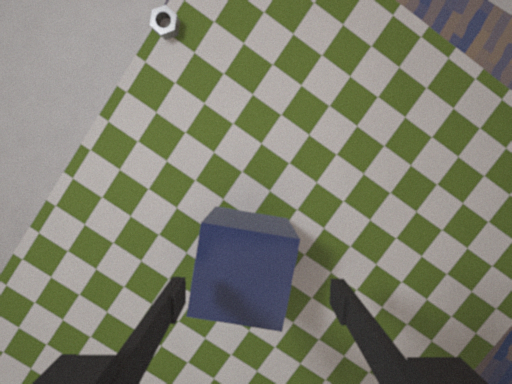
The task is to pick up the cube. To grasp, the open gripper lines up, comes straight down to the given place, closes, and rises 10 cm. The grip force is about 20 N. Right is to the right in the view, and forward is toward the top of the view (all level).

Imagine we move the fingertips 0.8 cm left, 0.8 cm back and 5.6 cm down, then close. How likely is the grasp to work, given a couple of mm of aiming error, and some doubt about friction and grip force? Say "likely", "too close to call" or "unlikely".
likely

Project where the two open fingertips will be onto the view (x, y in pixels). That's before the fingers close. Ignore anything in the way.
(193, 265) and (297, 266)
